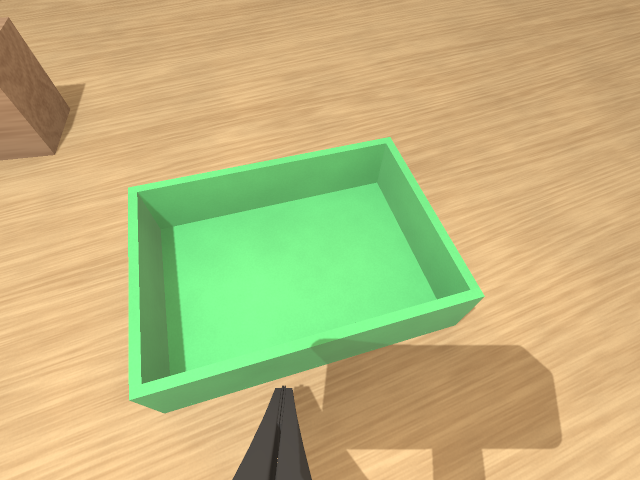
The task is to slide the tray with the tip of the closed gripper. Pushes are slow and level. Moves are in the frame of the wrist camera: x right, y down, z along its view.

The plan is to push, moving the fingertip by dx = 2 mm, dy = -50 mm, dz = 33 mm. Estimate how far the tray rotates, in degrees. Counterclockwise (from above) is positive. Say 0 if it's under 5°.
0
